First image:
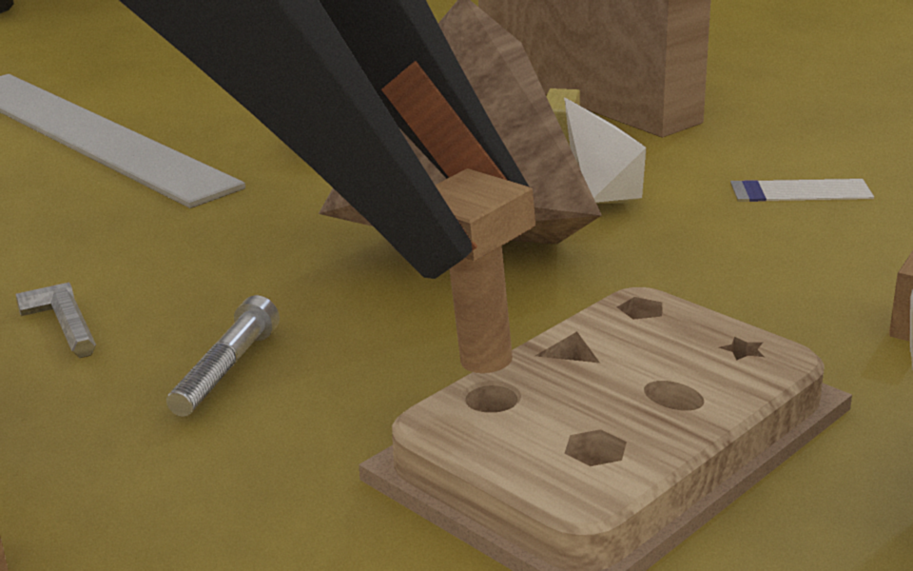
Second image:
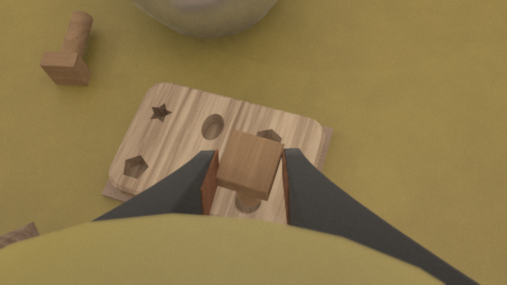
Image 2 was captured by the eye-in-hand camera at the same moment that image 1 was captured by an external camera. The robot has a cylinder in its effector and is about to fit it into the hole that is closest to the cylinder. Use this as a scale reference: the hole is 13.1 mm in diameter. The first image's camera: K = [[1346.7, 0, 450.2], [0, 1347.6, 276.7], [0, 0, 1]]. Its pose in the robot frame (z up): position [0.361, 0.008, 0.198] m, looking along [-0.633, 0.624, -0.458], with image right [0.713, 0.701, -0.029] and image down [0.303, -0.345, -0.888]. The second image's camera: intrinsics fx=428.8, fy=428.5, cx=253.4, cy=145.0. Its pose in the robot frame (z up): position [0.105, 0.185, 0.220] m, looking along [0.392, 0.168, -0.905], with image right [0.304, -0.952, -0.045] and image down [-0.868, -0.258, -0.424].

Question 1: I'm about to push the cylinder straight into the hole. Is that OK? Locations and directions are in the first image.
No. Swing the cylinder's upper end 4° right, pivoting on its bottom. Shift the cylinder 1.1 mm right and 1.4 mm to the far side. Then slide it straight in.

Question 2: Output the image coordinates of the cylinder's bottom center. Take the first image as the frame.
(486, 359)

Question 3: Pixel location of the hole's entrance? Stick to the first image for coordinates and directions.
(491, 396)

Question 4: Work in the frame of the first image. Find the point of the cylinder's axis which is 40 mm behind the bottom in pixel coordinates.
(470, 213)

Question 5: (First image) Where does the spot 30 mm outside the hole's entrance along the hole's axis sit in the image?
(489, 290)

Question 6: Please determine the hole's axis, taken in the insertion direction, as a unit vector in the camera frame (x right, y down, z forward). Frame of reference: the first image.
[0.03, 0.89, 0.46]

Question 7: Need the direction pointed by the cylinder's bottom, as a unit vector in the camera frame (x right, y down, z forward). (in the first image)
[0.10, 0.87, 0.47]

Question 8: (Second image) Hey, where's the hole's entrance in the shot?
(247, 200)

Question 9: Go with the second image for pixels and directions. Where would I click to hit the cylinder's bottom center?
(250, 192)

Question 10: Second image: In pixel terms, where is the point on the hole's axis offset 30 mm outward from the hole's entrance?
(243, 178)

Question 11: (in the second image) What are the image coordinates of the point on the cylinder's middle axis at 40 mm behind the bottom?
(250, 164)

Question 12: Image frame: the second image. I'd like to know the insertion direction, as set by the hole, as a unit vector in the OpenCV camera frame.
[0.04, 0.42, 0.90]

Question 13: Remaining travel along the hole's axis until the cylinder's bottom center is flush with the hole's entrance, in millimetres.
11.7 mm

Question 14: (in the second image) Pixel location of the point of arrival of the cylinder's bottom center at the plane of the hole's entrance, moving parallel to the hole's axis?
(251, 200)

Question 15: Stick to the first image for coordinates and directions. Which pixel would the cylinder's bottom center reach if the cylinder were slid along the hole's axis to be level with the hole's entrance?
(487, 399)
